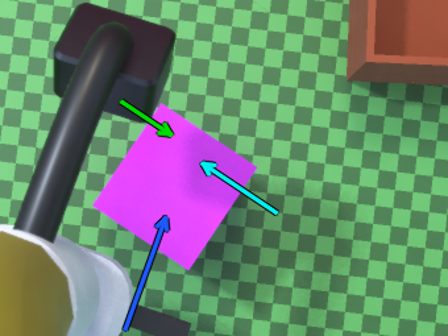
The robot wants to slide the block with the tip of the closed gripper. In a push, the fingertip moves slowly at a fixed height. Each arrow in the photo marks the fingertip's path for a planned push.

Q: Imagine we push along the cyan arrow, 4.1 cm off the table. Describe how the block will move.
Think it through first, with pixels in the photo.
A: The push goes from (276, 212) to (203, 163).
In the photo, it goes mostly left.
The center of mass is at (175, 191).
The push's line passes above the center of mass.
Pushing left, above the center of mass, turns it counterclockwise.
Answer: It slides, and turns counterclockwise by about 40° (seen from above).
